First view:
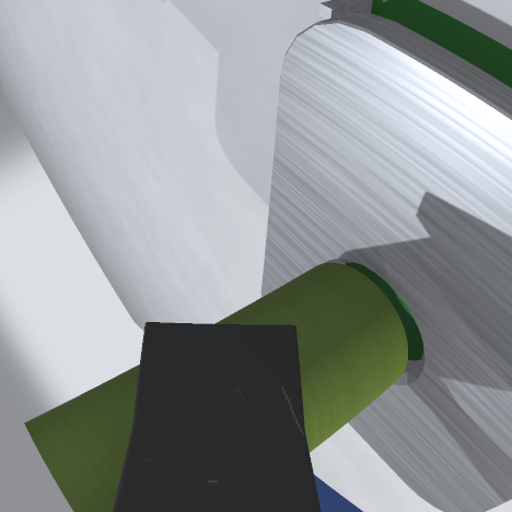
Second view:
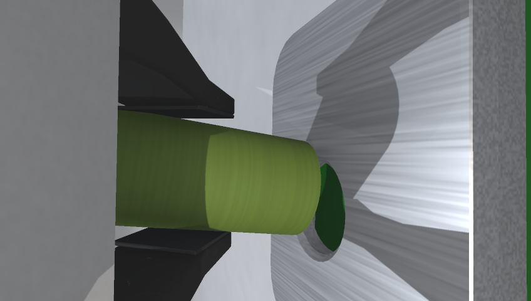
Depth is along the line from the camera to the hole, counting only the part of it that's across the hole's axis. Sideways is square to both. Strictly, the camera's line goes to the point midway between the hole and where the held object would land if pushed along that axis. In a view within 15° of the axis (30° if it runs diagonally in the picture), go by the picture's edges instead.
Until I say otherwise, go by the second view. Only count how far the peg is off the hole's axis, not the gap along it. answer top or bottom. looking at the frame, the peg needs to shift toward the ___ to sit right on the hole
bottom
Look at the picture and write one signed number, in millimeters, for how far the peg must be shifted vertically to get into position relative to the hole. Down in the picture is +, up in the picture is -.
+6.5 mm
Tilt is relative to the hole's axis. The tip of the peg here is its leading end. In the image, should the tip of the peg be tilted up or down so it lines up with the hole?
up
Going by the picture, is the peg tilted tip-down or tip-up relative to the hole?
tip-down
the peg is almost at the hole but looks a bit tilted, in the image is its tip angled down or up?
its tip is angled down.
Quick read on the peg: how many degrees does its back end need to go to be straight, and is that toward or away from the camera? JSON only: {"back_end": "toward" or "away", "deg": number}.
{"back_end": "away", "deg": 2}
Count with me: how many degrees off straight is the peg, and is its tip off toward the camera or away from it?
2 degrees, away from the camera.
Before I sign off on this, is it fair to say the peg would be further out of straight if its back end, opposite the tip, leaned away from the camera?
No
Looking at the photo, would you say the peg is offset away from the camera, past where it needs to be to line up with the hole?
No
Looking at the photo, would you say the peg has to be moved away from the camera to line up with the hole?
Yes
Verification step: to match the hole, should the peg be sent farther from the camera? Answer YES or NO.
YES
